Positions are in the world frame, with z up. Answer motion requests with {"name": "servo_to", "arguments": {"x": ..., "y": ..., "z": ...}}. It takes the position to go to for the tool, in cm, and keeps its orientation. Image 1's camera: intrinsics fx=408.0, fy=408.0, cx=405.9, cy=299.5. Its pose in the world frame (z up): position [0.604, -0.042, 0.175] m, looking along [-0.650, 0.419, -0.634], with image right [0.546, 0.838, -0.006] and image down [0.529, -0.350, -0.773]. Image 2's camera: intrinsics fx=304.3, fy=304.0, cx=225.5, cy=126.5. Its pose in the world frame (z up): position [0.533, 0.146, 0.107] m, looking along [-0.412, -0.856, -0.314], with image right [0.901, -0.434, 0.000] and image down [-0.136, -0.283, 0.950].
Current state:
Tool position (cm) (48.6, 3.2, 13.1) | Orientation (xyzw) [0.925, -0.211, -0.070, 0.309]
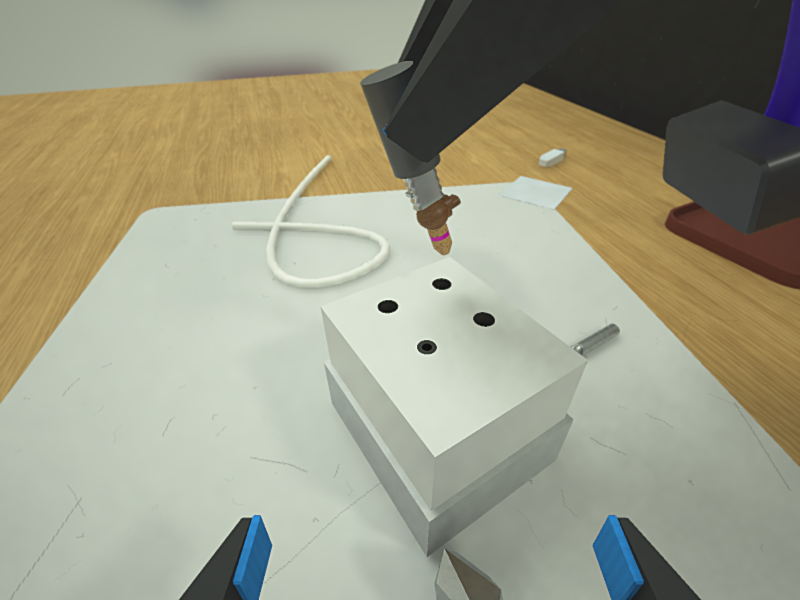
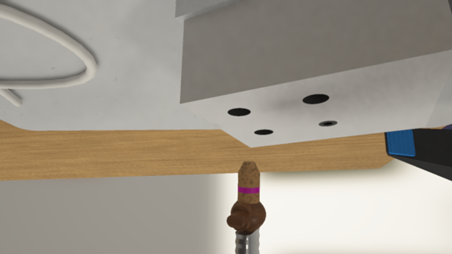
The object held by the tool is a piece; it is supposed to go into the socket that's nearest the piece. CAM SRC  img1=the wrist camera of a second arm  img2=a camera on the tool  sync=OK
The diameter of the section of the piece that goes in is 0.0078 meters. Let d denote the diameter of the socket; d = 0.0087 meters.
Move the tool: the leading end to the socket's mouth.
{"name": "servo_to", "arguments": {"x": 48.3, "y": 3.4, "z": 11.2}}
